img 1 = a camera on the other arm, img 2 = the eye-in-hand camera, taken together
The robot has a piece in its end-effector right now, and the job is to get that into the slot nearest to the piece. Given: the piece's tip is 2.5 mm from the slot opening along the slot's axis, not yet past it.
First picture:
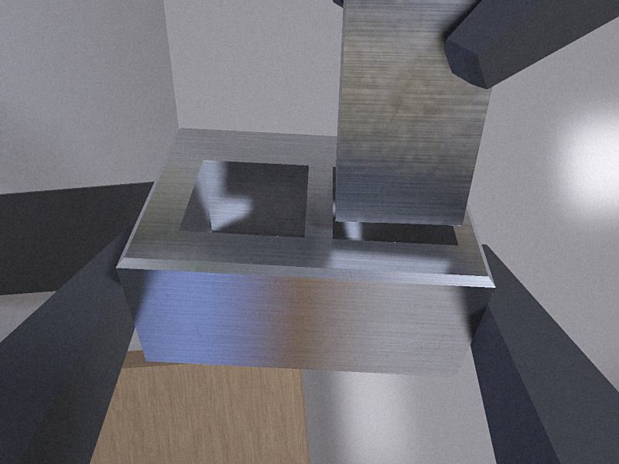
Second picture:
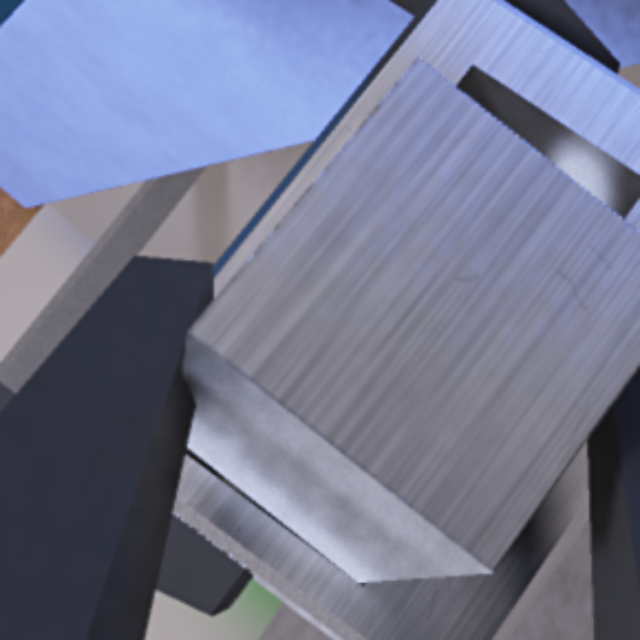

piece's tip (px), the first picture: [392, 193]
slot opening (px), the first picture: [390, 202]
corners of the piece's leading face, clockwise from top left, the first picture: [335, 167], [439, 170], [462, 226], [335, 221]
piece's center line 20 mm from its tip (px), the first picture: [403, 104]
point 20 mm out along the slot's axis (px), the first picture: [405, 123]
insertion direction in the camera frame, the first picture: [-0.04, 0.74, 0.67]
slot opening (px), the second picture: [338, 419]
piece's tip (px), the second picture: [337, 416]
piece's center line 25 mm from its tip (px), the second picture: [372, 383]
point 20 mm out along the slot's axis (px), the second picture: [334, 380]
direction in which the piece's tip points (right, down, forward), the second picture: [-0.18, 0.24, 0.95]
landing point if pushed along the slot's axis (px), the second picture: [337, 421]
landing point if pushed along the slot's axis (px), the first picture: [390, 202]

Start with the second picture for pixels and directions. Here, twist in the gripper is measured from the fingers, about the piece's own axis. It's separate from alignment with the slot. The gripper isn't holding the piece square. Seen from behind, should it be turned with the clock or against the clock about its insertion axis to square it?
It should be turned against the clock.

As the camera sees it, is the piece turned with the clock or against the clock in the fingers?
with

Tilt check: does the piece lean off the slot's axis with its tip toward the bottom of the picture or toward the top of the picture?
up

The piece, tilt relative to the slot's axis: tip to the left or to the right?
left

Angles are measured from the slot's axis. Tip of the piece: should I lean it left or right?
Right.

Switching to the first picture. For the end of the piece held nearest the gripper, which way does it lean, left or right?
left

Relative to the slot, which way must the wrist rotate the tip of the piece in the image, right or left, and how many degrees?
Left, 4 degrees

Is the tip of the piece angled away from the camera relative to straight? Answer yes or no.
no

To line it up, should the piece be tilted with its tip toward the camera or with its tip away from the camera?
Tilt it 9° with its tip away from the camera.
